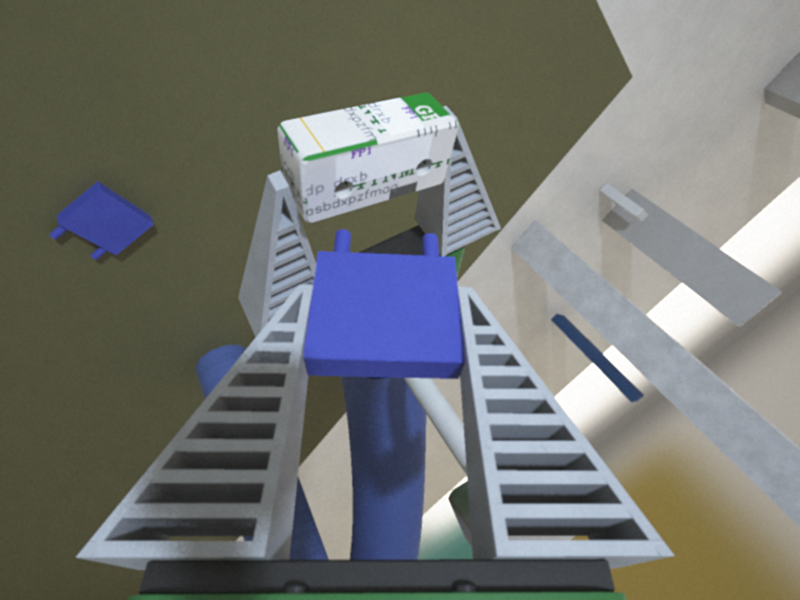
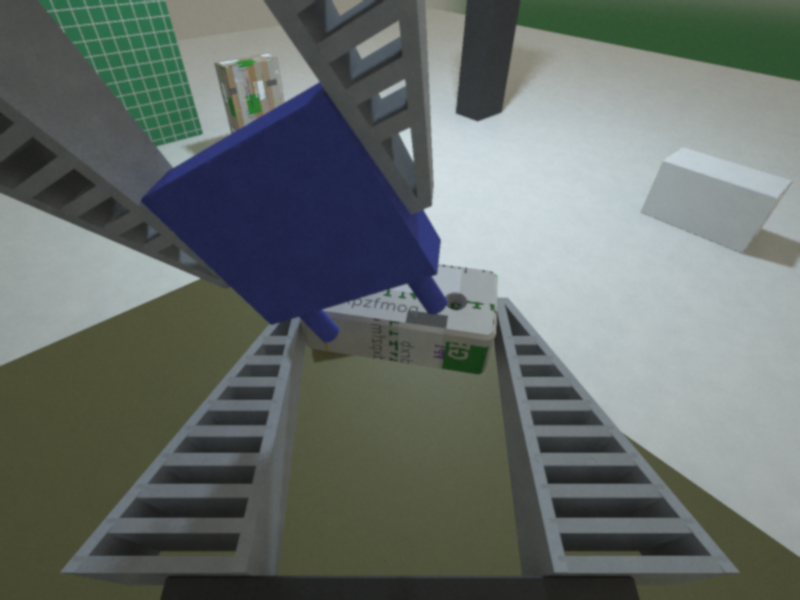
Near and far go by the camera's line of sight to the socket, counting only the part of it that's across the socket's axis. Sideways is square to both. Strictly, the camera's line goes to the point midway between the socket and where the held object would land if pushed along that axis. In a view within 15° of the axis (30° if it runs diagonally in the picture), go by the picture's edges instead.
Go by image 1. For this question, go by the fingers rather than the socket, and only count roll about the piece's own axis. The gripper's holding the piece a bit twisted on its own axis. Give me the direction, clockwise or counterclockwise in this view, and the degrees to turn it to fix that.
Counterclockwise, 2°

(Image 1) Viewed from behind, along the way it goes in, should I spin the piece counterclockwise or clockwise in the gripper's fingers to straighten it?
counterclockwise

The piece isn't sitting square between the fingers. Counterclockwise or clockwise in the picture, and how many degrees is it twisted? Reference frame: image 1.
Clockwise, 2°

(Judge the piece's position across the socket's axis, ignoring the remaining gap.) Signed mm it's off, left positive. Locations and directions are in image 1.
12 mm

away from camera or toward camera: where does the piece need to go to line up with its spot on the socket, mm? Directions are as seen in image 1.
toward camera, 15 mm

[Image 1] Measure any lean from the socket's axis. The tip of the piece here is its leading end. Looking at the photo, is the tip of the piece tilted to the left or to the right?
To the right.

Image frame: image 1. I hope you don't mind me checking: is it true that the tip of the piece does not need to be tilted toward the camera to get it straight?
No

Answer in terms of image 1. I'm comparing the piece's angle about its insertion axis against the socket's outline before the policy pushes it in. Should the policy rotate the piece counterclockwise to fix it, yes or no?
No.
